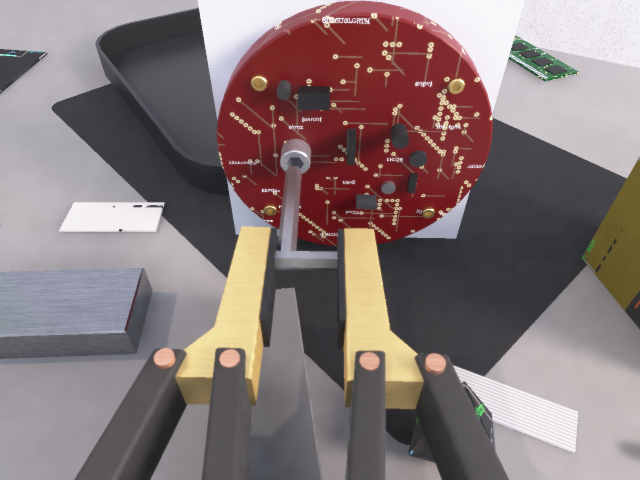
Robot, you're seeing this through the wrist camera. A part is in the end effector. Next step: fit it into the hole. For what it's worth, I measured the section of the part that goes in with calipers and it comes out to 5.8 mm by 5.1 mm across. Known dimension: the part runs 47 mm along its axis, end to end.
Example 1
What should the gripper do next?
It's lined up and straight, so push it straight in.
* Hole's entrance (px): (295, 163)
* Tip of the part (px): (293, 170)
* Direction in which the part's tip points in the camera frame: [0.02, -0.70, 0.71]
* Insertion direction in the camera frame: [0.02, -0.71, 0.71]
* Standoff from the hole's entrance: 4.6 mm
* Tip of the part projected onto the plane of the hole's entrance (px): (294, 163)
